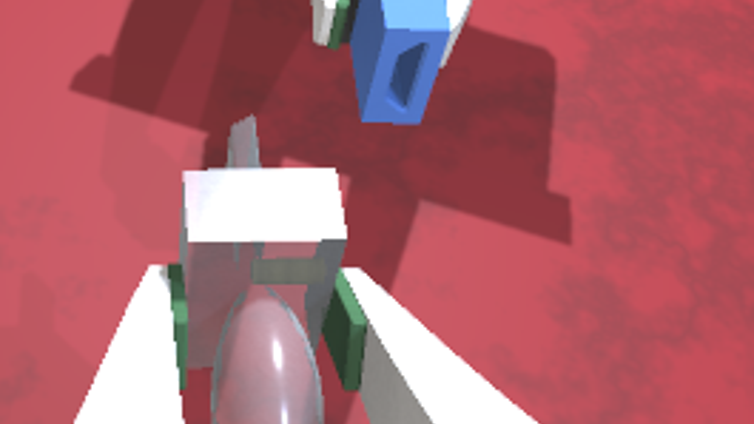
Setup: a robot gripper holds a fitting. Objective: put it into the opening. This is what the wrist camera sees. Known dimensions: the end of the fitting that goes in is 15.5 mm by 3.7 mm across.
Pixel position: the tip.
(239, 145)

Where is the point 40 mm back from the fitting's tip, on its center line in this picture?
(260, 352)

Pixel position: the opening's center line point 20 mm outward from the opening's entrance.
(419, 167)

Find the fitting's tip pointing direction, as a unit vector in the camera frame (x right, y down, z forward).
[-0.03, -0.84, 0.54]

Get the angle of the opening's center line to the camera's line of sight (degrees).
47°

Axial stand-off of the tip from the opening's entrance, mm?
14.5 mm

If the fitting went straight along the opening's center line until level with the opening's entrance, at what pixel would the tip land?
(235, 82)

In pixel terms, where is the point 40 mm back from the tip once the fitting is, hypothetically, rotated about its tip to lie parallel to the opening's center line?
(251, 352)

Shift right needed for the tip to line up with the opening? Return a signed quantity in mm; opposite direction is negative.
+28.8

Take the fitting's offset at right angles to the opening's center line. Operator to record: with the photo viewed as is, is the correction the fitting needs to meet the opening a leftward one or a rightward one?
Rightward
